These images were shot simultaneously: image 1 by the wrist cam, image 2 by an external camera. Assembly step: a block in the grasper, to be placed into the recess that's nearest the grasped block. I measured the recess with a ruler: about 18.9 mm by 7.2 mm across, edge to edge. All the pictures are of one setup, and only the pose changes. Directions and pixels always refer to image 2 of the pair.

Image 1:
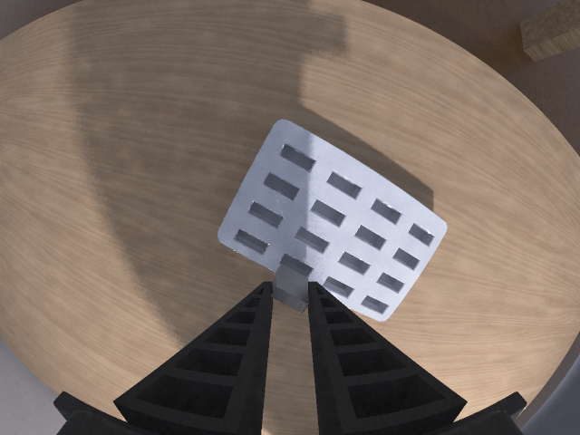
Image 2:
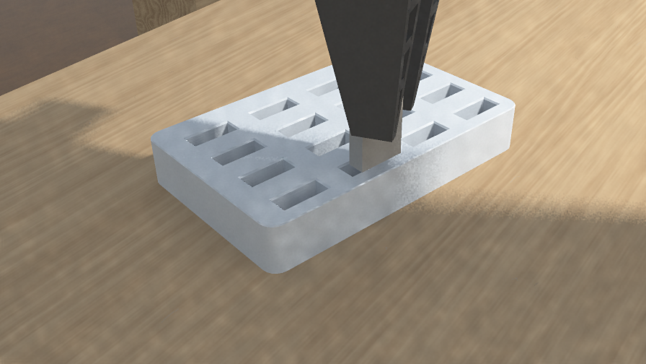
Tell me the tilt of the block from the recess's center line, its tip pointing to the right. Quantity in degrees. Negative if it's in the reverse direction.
0

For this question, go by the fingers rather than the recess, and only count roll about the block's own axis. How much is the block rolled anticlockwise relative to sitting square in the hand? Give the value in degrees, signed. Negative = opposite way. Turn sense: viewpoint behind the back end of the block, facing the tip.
-30

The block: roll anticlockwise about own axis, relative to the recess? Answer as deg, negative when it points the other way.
-1

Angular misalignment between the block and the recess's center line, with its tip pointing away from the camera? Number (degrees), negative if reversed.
2

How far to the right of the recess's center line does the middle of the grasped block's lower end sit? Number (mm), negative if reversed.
3.4

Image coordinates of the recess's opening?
(365, 161)

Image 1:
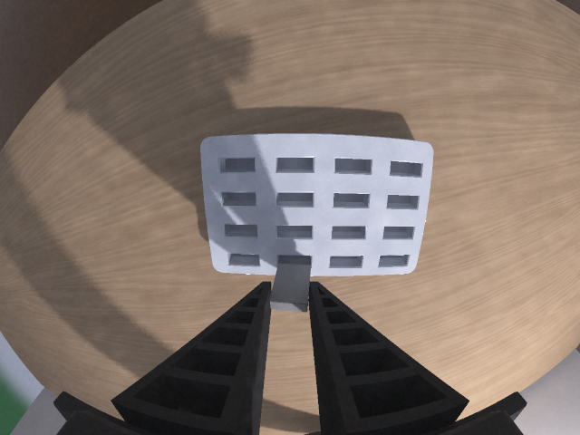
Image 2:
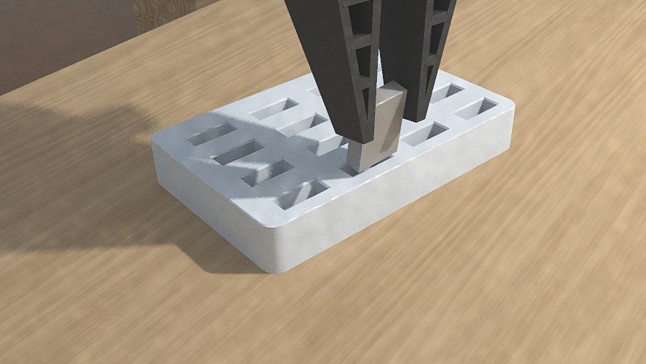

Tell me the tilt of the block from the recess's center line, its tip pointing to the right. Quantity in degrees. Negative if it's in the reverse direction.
-5

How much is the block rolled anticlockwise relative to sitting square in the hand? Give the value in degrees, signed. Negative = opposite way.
1

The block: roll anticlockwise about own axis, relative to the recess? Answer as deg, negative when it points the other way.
0

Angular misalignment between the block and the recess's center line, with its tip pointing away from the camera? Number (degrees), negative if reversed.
11

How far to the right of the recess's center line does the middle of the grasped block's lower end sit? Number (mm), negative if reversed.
2.1

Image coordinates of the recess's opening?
(365, 161)

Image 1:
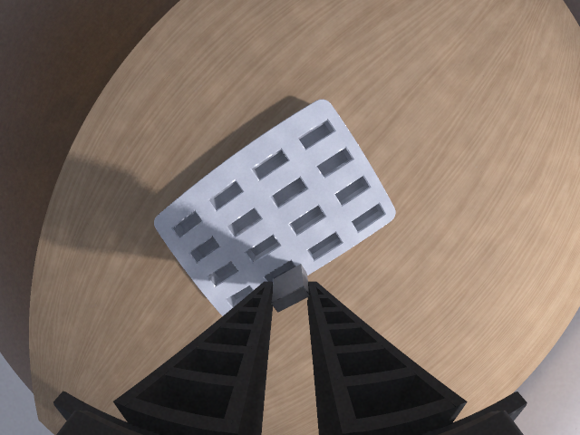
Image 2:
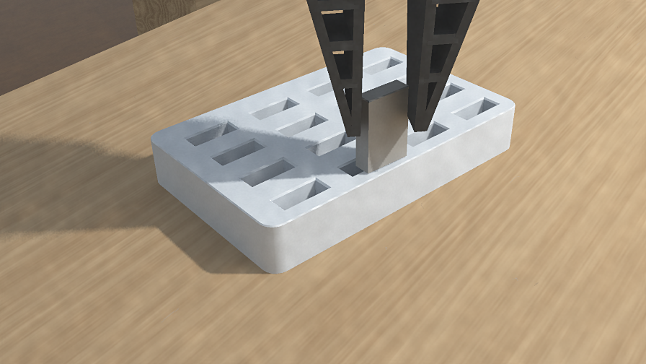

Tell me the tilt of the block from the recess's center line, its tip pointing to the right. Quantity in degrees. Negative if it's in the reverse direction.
0

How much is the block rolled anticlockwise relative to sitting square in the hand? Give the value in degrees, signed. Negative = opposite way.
31

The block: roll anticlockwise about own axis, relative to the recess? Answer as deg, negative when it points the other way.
-2

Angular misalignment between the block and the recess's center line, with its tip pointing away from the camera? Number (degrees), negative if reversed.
0

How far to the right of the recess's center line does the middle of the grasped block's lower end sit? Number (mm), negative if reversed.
5.6

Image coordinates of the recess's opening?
(365, 161)
